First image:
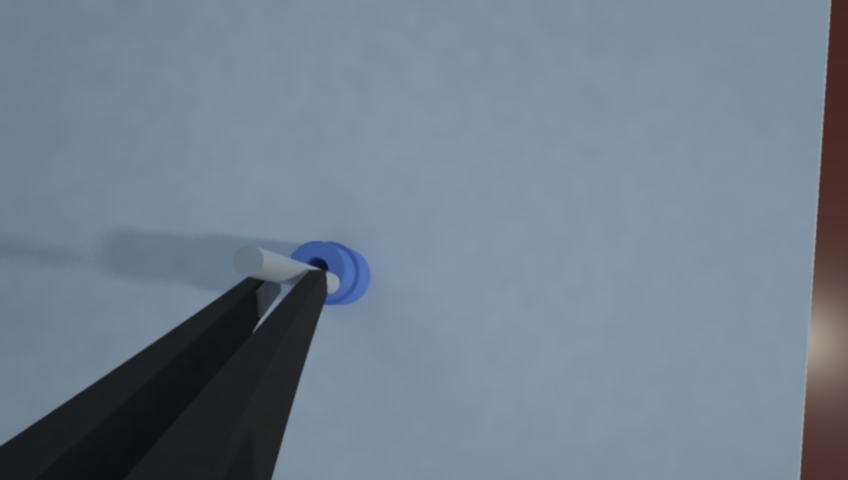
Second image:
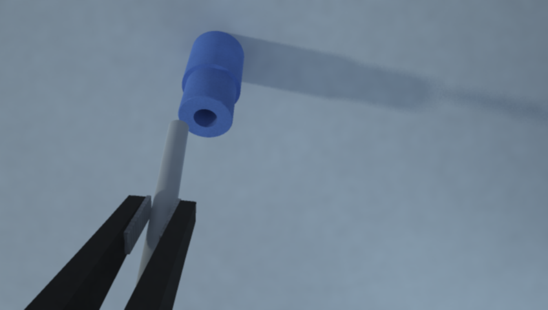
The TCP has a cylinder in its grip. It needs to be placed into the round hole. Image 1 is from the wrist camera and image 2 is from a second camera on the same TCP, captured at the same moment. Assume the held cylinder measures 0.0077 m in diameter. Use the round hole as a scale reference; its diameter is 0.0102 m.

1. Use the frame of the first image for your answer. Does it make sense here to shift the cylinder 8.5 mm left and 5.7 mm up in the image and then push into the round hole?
Not yet. Tilt the cylinder's rear end 3° right and 2° down in the image, pivoting on its tip. Then make that move, and slide it straight in.
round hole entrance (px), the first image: (315, 270)
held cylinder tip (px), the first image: (329, 283)
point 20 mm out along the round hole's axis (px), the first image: (301, 266)
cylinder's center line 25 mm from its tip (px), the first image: (308, 277)
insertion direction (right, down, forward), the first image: [0.06, 0.11, 0.99]
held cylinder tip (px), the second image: (178, 127)
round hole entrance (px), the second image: (205, 118)
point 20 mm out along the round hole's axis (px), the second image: (198, 151)
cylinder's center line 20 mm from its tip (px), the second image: (171, 166)
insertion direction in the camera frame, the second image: [0.00, -0.72, 0.69]
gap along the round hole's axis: 13.1 mm
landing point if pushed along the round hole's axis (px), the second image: (184, 106)
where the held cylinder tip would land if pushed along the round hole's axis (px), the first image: (337, 284)
